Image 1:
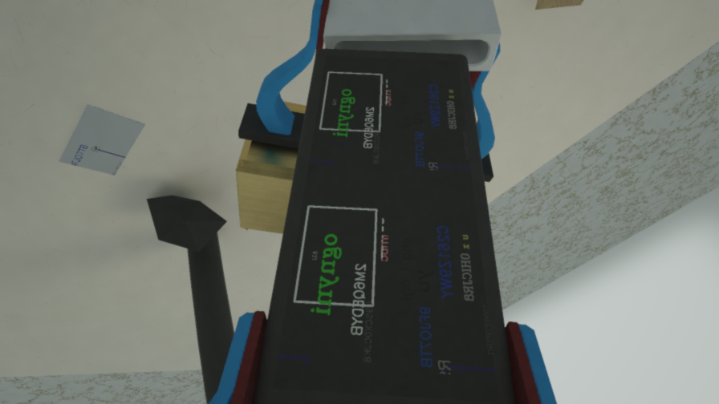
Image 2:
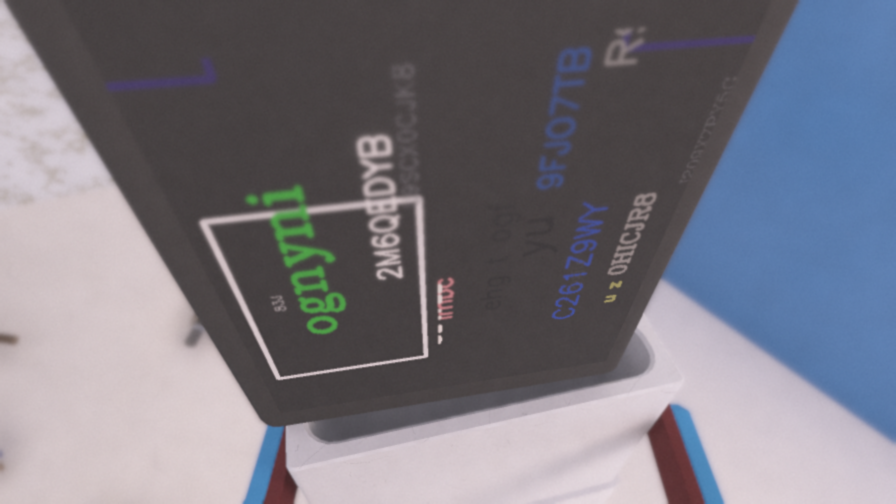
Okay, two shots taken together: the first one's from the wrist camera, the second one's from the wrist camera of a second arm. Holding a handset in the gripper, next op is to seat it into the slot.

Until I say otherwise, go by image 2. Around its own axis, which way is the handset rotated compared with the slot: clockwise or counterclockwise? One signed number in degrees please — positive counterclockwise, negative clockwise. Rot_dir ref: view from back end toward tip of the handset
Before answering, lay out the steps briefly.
Across its tip, its midline runs from (267, 403) to (606, 350)
Matched to the slot, that would run from (267, 412) to (603, 342)
So it's rolled about 3° clockwise
=> -3

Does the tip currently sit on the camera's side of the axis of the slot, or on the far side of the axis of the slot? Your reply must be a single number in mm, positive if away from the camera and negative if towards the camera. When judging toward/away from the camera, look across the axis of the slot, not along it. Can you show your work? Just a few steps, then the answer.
Image 2: tip at (444, 375), slot at (486, 375)
Image 1: tip at (390, 59), slot at (409, 54)
Let g be the gap along the axis, d the offset away from image 2's camera, and s the offset to the right in image 2
s ≈ -6.5 mm
In image 2 it looks -1.1 mm out along the axis: 0.5 g + 0.86 d + 0.07 s = -1.1
In image 1 it looks 1.5 mm out along the axis: 0.6 g - 0.73 d + 0.33 s = 1.5
Solving: g = 3.0 mm, d = -2.5 mm
=> -2.5

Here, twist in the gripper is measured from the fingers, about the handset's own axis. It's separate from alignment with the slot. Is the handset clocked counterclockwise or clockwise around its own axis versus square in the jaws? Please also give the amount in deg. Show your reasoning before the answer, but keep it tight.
Across its tip, its midline runs from (267, 403) to (606, 350)
Square in the fingers, that would run from (267, 403) to (606, 350)
So it's rolled about 0°
=> 0 degrees

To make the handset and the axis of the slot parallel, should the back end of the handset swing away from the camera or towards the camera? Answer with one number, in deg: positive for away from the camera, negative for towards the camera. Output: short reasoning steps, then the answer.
If it were straight, the handset would be seen about 29° from end-on
It's seen about 29° from end-on
Its back end leans 29 - 29 = 0°
=> 0

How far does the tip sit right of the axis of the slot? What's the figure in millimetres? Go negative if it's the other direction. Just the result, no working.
-6.5

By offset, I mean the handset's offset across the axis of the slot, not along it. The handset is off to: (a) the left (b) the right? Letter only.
a
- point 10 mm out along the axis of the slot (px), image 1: (410, 72)
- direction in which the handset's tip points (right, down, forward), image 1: [0.06, -0.84, 0.54]
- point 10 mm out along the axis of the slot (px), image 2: (491, 340)
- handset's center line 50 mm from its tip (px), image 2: (447, 54)
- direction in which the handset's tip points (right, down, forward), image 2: [-0.01, 0.69, 0.73]
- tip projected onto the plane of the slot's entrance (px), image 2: (444, 385)
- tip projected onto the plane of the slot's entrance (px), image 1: (390, 54)
